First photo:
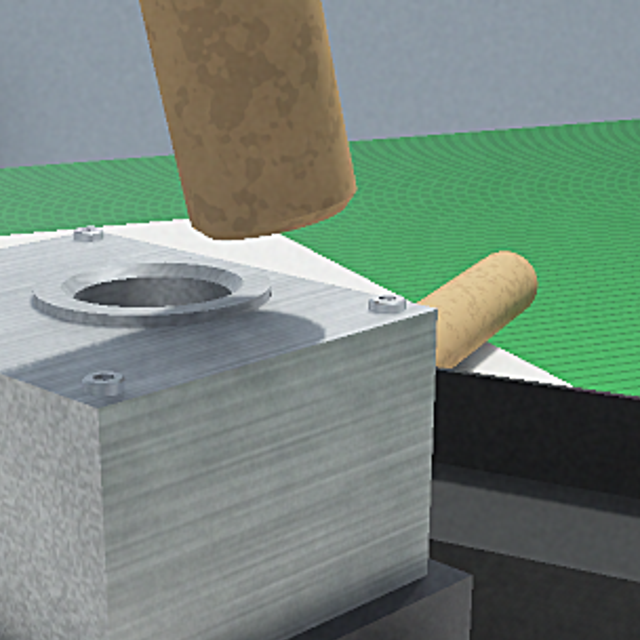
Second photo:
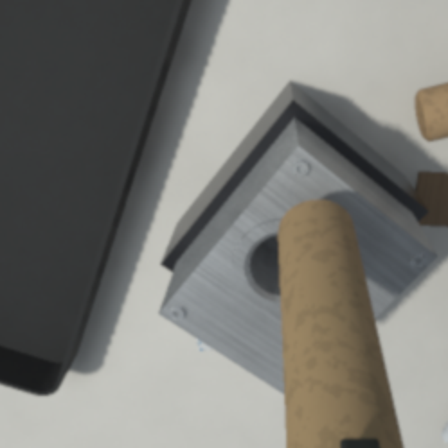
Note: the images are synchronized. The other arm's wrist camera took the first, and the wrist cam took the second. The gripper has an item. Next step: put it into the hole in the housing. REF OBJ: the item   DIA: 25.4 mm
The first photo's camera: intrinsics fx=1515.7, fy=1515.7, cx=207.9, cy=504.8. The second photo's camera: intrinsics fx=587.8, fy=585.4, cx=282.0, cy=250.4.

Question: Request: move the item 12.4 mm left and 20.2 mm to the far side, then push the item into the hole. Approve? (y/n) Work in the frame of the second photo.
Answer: No. Tilt the item's tail end 12 deg to the near side, pivoting on its tip. Then make that move, and slide it straight in.
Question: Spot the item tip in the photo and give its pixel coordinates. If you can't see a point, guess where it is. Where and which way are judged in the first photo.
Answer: [276, 219]
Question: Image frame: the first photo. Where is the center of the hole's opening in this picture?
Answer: [152, 283]
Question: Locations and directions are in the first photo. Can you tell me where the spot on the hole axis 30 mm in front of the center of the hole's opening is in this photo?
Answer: [145, 92]
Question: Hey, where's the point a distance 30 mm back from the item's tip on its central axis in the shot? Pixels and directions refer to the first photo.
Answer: [233, 14]
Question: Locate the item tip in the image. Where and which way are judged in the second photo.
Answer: [315, 228]
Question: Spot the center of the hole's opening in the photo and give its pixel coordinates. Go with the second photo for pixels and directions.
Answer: [283, 268]
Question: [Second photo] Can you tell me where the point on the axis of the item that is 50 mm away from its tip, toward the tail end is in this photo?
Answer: [329, 333]
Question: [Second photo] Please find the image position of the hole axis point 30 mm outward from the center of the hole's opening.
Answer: [285, 309]
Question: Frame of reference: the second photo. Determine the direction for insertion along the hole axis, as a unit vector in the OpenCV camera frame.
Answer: [-0.01, -0.42, 0.91]
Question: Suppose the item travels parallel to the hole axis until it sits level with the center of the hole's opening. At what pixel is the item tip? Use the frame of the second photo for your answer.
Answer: [313, 214]
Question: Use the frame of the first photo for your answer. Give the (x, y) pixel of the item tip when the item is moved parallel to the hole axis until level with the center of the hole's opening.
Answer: [276, 303]
